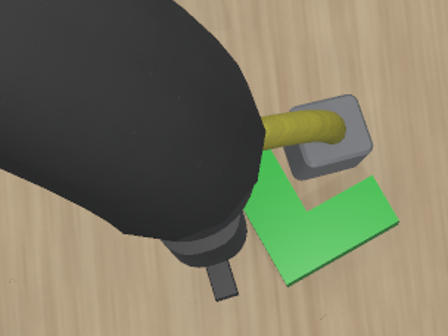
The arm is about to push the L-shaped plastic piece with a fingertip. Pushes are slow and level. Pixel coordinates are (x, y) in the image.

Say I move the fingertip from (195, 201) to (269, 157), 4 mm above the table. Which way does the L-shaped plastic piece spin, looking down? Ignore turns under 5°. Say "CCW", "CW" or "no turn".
CW
